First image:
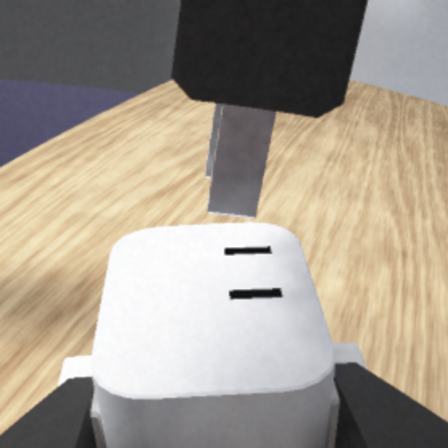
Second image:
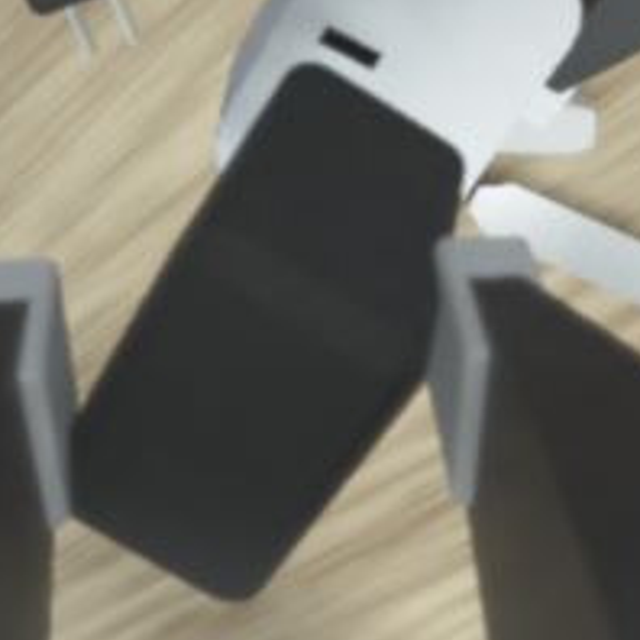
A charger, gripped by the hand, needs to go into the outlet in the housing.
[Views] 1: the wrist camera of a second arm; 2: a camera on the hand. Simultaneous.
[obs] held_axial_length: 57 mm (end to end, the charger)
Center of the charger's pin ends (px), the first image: [228, 195]
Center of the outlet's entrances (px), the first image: [251, 270]
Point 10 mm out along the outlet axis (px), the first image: [251, 208]
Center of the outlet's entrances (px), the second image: [323, 92]
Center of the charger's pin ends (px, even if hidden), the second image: [342, 154]
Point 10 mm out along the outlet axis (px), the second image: [321, 128]
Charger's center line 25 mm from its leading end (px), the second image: [298, 253]
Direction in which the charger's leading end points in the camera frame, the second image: [0.21, -0.55, 0.81]
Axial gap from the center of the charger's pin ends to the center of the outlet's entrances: 11.8 mm
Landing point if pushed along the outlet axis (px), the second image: [343, 109]
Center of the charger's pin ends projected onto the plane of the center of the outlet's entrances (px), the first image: [229, 269]
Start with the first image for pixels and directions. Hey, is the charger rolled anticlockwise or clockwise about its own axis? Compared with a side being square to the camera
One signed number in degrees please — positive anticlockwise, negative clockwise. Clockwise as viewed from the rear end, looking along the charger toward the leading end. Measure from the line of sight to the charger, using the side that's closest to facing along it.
6
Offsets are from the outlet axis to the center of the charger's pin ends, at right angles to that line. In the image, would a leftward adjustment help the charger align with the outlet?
No
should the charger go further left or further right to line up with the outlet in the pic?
further right
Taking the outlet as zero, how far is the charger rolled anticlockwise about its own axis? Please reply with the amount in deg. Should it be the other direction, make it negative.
-1
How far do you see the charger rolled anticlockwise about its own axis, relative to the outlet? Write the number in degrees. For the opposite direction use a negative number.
-1
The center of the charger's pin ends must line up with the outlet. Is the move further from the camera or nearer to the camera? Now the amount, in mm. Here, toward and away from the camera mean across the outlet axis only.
Nearer, 0.6 mm
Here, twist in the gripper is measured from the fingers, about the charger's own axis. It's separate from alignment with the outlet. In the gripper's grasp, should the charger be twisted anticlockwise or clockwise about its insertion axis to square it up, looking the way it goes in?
Anticlockwise
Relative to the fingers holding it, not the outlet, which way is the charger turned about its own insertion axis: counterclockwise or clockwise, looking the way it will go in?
Clockwise
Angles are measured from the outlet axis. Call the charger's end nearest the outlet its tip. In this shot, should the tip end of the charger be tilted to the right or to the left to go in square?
It should be tilted to the right.
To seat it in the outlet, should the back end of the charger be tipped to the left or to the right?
left
